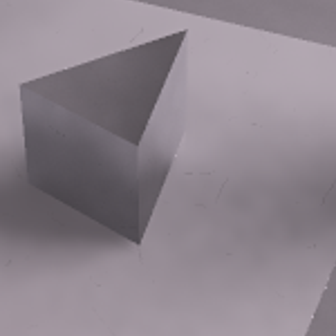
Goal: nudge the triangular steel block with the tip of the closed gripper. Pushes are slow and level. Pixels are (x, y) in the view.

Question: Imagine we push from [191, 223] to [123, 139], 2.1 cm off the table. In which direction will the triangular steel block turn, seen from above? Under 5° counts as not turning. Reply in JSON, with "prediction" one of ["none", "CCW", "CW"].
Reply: {"prediction": "CW"}
